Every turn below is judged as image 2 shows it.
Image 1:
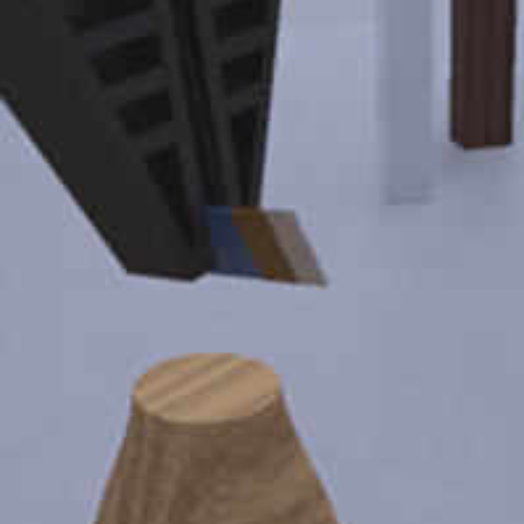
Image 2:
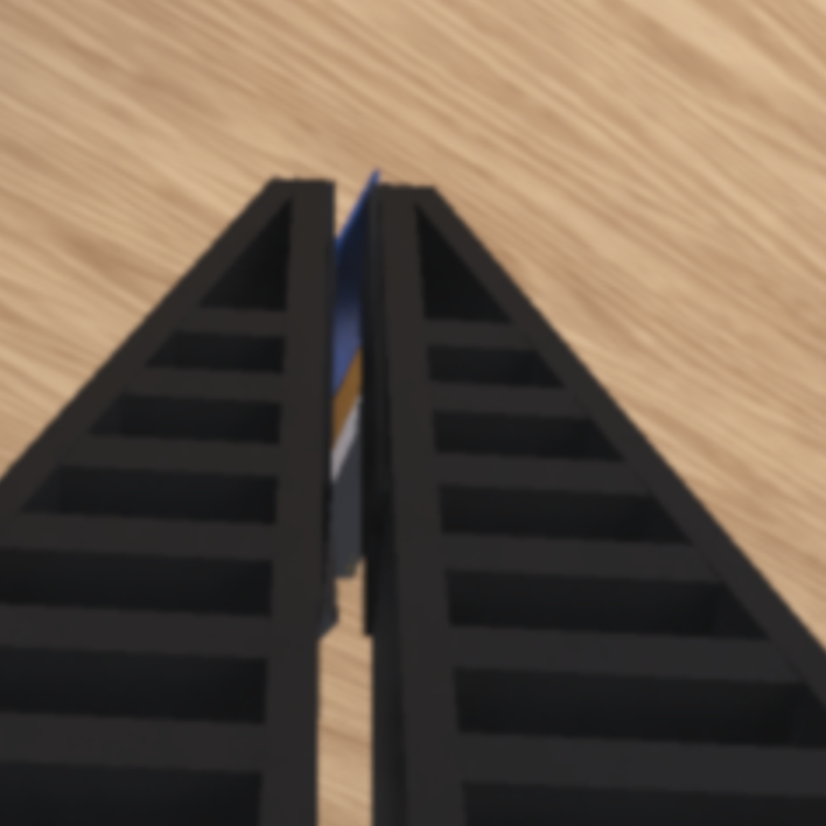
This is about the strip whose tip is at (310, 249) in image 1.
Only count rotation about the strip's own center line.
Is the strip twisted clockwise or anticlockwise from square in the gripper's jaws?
clockwise
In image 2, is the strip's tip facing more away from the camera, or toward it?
away
